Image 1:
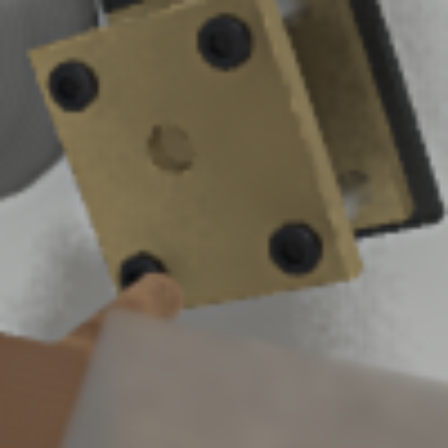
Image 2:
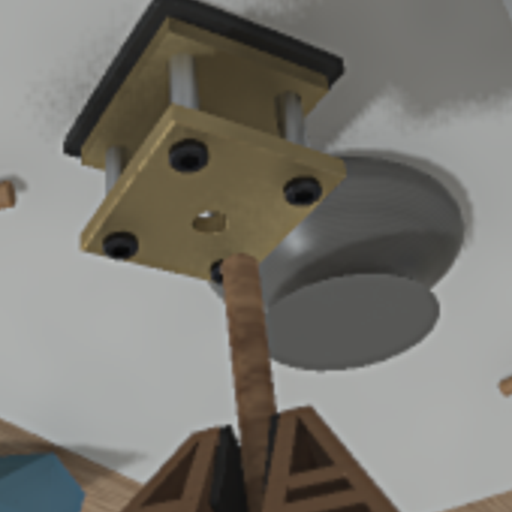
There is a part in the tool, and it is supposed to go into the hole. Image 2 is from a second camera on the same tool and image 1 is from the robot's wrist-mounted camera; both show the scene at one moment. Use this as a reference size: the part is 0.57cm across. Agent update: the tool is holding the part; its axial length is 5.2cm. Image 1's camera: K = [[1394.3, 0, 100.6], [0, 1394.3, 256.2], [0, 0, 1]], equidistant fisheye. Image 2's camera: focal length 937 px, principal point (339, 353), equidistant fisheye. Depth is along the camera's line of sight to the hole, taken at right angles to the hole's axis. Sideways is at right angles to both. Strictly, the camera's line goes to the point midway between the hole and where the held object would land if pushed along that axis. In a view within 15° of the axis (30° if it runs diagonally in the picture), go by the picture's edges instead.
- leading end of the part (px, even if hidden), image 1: (162, 294)
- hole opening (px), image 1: (169, 149)
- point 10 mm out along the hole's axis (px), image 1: (130, 176)
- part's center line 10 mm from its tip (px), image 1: (117, 329)
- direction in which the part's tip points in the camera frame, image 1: [0.50, -0.35, 0.79]
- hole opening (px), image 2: (210, 223)
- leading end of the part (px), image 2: (239, 261)
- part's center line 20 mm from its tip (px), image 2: (252, 379)
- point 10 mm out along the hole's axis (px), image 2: (215, 271)
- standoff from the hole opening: 17.1 mm
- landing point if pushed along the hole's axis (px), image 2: (229, 176)
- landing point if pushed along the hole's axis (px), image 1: (225, 239)
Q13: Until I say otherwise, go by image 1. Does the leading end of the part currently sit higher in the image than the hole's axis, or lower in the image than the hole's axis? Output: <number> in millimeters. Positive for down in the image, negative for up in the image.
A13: +12.7
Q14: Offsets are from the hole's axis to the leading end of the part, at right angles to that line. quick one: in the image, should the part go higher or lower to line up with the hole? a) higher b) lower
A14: a
